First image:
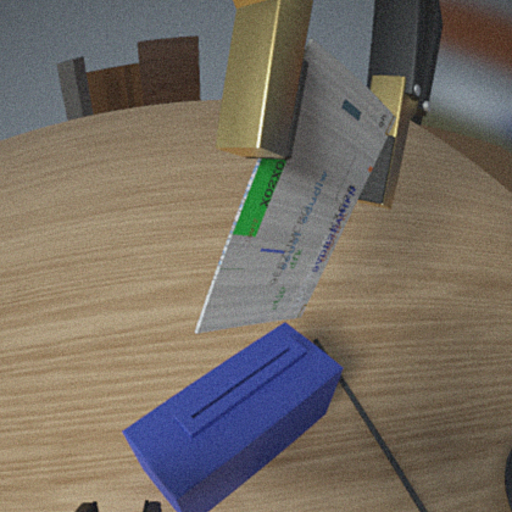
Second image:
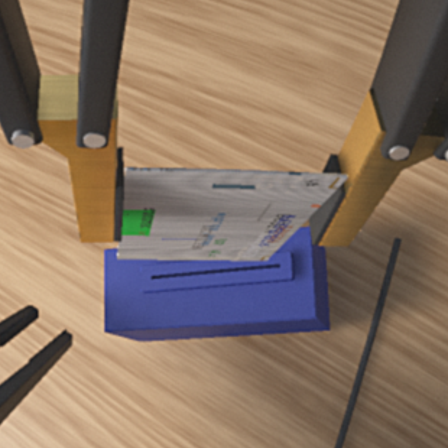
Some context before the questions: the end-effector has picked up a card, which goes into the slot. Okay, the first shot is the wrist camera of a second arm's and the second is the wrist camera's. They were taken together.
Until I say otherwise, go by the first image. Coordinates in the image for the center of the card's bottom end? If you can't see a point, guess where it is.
(255, 323)

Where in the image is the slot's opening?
(245, 379)

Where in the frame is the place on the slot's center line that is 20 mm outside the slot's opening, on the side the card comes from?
(246, 347)

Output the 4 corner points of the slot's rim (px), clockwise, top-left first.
(191, 415), (288, 347), (291, 349), (194, 418)

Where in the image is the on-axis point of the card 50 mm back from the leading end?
(316, 185)

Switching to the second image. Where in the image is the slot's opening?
(213, 271)

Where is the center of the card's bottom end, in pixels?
(192, 258)

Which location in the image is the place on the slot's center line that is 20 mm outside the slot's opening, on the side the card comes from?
(198, 261)

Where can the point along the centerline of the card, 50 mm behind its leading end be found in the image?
(215, 216)

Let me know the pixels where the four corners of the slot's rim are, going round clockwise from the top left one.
(152, 275), (278, 263), (278, 267), (152, 279)

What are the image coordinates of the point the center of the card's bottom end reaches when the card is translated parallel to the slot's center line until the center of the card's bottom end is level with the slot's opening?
(219, 276)

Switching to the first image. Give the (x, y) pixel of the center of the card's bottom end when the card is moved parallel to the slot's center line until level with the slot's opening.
(252, 380)

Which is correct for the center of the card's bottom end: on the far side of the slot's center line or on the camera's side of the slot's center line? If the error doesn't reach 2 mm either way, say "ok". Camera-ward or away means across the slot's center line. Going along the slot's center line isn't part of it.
ok

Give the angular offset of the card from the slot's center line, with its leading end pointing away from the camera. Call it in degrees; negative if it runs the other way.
-19

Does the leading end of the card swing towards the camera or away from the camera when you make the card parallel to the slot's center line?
away

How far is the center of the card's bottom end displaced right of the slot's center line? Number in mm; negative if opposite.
3.1

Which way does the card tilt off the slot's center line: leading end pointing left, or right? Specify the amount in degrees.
left, 18°

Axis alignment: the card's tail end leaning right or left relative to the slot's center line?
right

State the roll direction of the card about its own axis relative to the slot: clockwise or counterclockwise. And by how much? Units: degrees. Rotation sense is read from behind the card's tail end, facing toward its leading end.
0°

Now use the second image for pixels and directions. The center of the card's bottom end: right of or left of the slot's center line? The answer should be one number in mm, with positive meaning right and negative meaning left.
2.2

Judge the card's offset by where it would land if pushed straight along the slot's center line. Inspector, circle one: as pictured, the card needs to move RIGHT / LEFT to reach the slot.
Left
